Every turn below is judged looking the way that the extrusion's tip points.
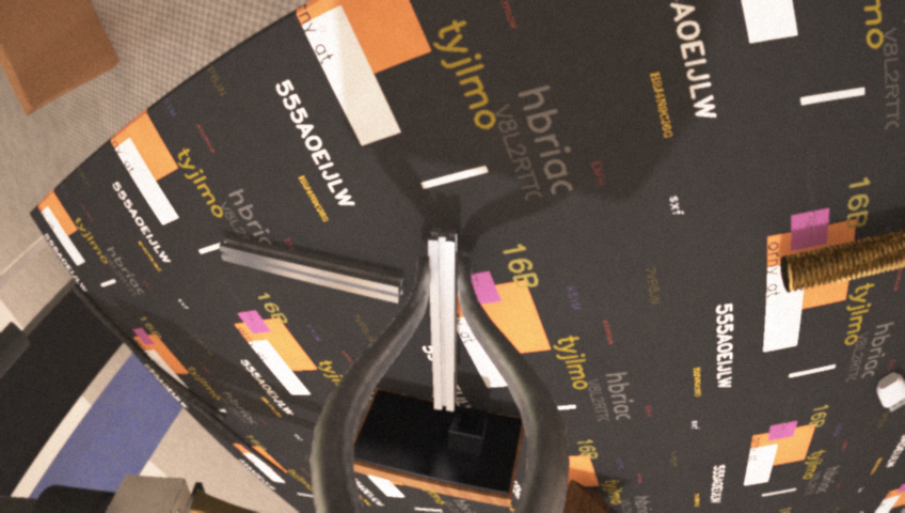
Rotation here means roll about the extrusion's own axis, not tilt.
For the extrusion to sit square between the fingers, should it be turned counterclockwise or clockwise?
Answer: Counterclockwise

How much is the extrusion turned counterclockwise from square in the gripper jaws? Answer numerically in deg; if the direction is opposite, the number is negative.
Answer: -9
